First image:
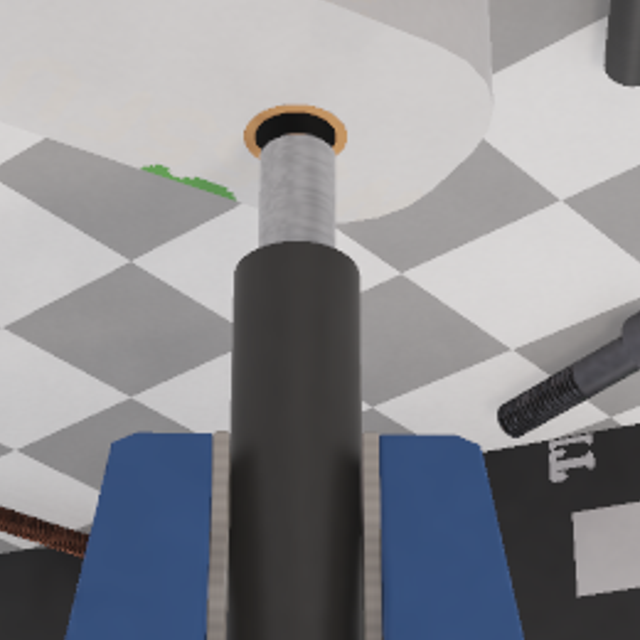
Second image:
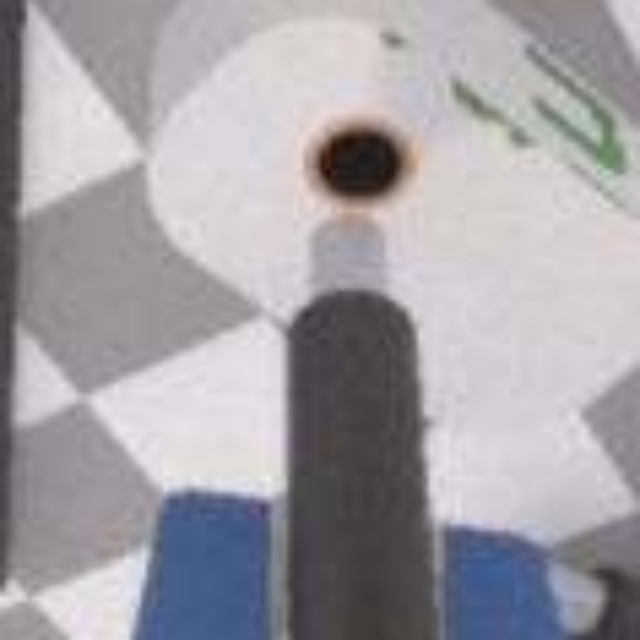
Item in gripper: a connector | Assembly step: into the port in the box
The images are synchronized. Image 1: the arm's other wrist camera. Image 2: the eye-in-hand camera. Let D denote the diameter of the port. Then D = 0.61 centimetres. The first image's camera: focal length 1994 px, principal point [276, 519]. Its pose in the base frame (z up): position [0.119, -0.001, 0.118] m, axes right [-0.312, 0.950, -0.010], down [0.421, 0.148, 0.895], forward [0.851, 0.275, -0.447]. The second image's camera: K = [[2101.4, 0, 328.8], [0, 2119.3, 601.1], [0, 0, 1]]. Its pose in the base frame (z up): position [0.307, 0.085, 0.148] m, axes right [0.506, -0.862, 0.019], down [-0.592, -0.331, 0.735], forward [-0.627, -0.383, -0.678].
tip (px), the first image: [297, 149]
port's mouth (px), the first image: [295, 136]
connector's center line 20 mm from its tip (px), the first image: [296, 388]
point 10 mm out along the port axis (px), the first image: [294, 248]
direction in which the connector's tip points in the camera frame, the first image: [0.01, -0.89, 0.45]
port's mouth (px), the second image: [359, 164]
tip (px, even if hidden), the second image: [347, 237]
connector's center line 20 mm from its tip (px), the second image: [355, 435]
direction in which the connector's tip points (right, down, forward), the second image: [-0.02, -0.73, 0.68]
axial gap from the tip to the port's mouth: 3.8 mm
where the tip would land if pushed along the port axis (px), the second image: [346, 204]
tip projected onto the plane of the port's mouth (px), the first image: [298, 107]
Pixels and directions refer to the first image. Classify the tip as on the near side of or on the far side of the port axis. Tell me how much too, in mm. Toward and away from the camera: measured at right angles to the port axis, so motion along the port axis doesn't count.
3.5 mm to the near side
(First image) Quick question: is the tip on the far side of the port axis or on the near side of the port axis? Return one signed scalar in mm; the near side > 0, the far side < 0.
3.5
